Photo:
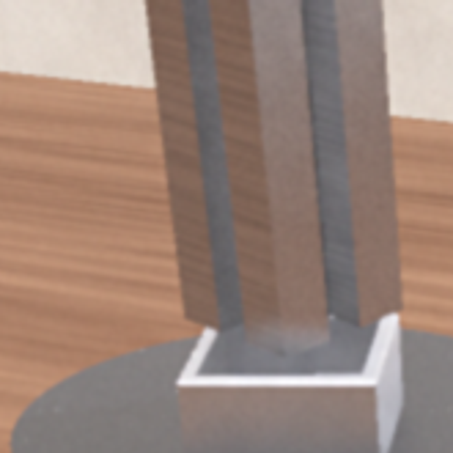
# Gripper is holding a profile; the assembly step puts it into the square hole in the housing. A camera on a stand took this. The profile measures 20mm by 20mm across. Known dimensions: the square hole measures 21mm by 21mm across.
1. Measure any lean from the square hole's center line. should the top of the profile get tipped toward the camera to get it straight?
no
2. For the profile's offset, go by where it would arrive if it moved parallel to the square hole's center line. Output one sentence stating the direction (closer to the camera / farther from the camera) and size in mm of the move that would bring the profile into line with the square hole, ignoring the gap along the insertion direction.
Move it 5.1 mm closer to the camera.
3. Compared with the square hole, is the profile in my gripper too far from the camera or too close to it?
It's too far from the camera.
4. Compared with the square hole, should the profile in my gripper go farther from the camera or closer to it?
It should go closer to the camera.
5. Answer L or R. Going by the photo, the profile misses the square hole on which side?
R
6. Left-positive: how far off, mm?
-0.7 mm
